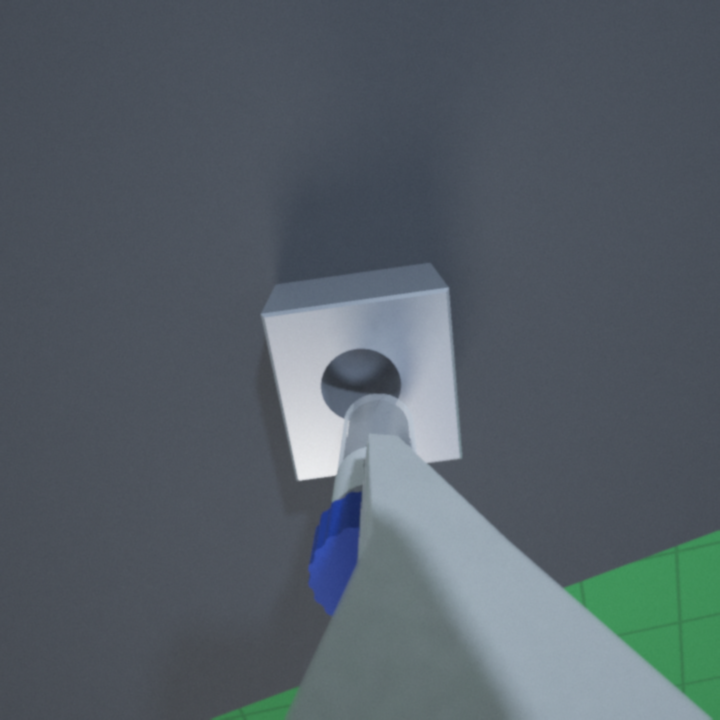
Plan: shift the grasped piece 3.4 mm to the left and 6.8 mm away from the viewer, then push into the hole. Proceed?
No. That move goes the wrong way. Swing the grasped piece's tail end 4° to the right, pivoting on its tip. Move the grasped piece 3.4 mm to the left and 6.8 mm toward the viewer. Then guide it straight in.
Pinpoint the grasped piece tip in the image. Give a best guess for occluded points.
[378, 423]
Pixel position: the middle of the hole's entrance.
[361, 386]
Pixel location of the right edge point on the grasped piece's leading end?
[410, 421]
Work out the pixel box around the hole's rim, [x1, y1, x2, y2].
[320, 348, 401, 422]
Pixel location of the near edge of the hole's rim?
[357, 348]
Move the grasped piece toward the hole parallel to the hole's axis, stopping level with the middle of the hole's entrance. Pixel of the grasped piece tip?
[377, 409]
